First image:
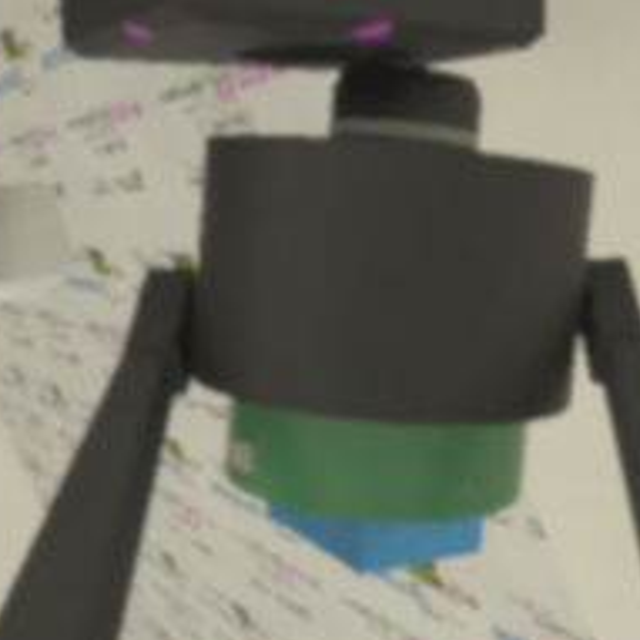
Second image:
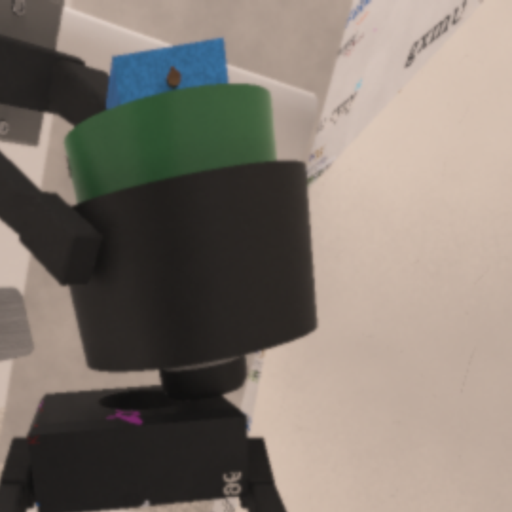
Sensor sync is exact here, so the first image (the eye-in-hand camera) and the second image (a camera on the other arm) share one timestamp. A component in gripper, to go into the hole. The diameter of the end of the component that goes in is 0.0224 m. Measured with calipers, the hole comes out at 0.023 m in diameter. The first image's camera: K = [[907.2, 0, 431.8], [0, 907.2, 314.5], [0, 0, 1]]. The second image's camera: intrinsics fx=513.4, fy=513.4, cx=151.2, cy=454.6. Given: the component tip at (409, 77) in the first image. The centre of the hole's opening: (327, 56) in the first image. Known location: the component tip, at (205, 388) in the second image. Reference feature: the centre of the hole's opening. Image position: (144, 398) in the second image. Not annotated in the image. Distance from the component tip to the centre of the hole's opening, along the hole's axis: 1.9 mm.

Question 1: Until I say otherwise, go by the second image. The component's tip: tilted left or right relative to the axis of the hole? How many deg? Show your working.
Tip at (205, 388)
50 mm back along its center line: (173, 176)
If it were straight, that would be at (200, 173)
The difference has a component of 27.5 px left
At about 4.39 px/mm, that's 27.5 / 4.39 = 6.3 mm
Its rear end leans asin(6.3 / 50) = 7° that way, so its tip points right
Final answer: 7° right
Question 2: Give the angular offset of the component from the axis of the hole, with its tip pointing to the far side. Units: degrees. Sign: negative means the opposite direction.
+2
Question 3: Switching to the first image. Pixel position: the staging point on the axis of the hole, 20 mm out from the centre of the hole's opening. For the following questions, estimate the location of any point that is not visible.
(332, 205)
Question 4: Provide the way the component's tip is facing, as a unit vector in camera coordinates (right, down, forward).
[0.09, -0.99, -0.09]
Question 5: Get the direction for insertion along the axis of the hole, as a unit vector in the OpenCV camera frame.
[-0.02, -0.99, -0.16]
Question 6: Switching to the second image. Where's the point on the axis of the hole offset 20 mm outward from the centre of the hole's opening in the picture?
(139, 320)
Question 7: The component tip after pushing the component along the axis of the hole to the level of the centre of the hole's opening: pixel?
(205, 396)
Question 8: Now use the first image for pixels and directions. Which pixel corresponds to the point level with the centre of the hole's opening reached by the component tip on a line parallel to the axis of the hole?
(409, 64)
